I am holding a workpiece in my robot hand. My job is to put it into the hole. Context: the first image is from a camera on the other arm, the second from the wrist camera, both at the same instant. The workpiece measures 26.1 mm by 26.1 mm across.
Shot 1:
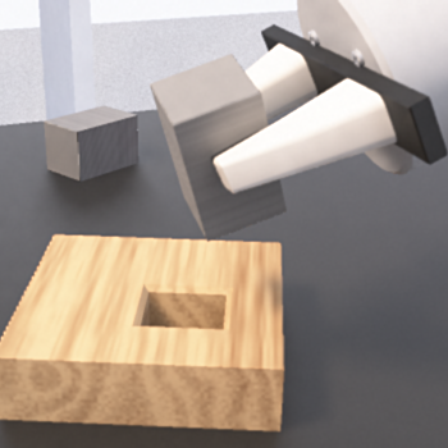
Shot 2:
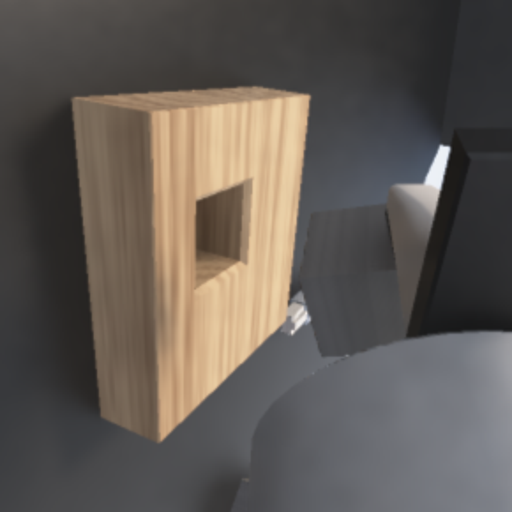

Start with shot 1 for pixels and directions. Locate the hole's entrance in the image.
[184, 305]

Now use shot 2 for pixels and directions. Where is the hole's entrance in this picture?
[225, 236]

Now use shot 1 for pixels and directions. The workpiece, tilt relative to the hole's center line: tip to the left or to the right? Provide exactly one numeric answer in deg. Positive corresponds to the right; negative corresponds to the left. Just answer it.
13.7

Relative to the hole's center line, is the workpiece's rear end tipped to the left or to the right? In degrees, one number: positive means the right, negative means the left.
-13.7

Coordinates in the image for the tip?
[234, 205]

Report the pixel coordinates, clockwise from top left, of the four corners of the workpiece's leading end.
[186, 198], [258, 171], [285, 212], [208, 241]

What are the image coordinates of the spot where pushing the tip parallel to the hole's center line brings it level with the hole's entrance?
[231, 308]

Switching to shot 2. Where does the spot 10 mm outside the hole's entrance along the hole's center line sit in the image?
[253, 244]

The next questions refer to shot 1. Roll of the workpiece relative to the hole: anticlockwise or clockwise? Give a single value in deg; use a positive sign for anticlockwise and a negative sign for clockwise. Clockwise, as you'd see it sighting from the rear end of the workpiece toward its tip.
18.8

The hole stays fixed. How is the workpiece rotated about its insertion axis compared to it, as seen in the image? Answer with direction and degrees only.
counterclockwise 18.8 degrees

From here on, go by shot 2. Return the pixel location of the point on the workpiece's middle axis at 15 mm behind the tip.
[375, 279]

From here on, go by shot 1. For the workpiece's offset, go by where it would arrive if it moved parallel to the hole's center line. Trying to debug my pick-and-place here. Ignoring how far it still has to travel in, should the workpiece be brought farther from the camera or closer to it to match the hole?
Farther

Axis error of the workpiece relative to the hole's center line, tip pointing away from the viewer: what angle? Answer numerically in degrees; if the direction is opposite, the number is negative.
16.0

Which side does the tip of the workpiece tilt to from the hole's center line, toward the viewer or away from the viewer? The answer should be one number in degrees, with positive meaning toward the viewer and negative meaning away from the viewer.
-16.0

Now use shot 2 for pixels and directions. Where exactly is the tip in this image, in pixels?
[315, 284]

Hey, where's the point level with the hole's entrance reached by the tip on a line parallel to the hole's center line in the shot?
[194, 249]

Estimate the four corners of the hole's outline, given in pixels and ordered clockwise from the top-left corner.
[199, 203], [249, 184], [244, 262], [198, 292]

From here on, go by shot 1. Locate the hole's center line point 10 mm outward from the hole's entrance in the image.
[184, 278]

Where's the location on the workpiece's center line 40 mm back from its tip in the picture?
[205, 94]
